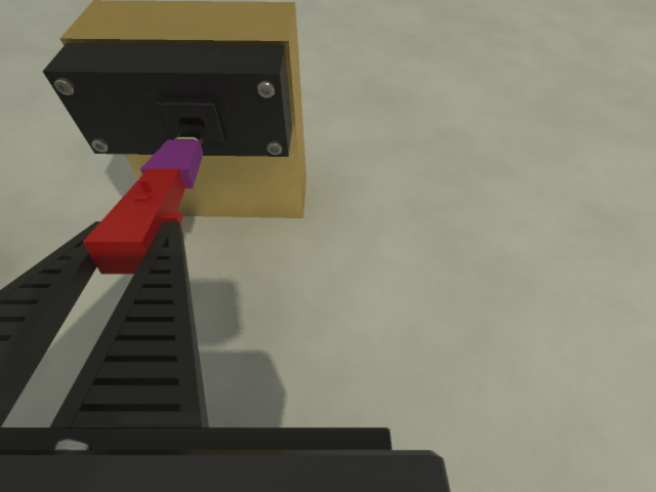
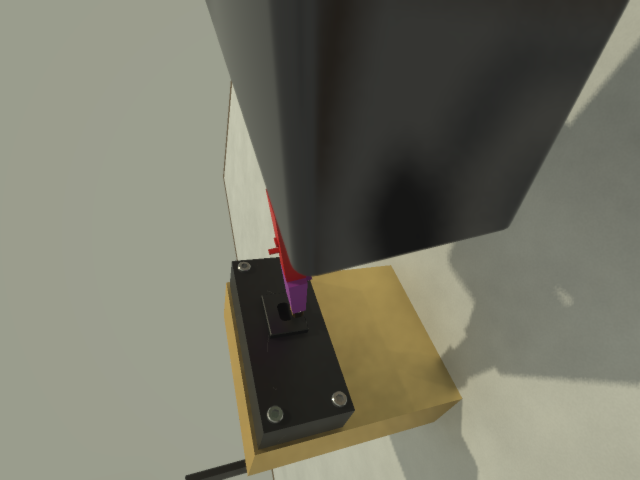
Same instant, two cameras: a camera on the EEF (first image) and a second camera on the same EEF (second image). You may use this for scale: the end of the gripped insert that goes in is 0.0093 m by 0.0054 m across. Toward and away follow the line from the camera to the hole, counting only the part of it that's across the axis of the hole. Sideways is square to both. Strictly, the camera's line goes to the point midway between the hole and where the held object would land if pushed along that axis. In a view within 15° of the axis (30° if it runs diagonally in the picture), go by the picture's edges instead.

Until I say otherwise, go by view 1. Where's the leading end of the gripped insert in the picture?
(190, 138)
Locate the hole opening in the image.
(191, 123)
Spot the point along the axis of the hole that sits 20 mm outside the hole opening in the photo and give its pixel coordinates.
(178, 158)
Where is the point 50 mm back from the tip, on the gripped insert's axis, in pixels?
(146, 214)
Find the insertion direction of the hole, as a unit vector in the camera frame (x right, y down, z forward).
[0.03, -0.81, 0.59]
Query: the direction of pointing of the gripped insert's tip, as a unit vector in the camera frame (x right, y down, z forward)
[0.00, -0.66, 0.75]
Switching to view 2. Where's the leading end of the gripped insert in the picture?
(296, 309)
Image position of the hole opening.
(284, 311)
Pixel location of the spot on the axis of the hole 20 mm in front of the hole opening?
(291, 286)
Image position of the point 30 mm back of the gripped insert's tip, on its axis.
(293, 270)
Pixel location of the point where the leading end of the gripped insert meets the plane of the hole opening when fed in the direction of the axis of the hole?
(295, 312)
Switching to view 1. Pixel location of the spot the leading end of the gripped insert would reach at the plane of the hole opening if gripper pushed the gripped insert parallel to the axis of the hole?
(192, 134)
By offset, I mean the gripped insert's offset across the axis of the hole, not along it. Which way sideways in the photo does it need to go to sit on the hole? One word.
left
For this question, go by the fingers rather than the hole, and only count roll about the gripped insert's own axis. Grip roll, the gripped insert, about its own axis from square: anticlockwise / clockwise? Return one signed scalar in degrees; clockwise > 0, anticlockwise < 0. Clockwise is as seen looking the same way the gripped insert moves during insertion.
0
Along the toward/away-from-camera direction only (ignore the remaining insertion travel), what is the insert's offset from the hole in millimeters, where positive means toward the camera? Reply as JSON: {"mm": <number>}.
{"mm": -5}
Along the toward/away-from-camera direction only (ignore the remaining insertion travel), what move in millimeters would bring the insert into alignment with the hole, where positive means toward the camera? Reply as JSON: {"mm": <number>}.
{"mm": 5}
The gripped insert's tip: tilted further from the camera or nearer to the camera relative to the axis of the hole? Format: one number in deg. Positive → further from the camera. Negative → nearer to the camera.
12
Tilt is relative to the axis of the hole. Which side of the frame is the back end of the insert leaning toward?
Left
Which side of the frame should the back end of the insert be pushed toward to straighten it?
Right
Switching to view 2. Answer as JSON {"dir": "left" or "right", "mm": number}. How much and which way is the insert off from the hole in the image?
{"dir": "right", "mm": 5}
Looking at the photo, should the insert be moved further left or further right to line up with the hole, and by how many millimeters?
Further left, 5 mm
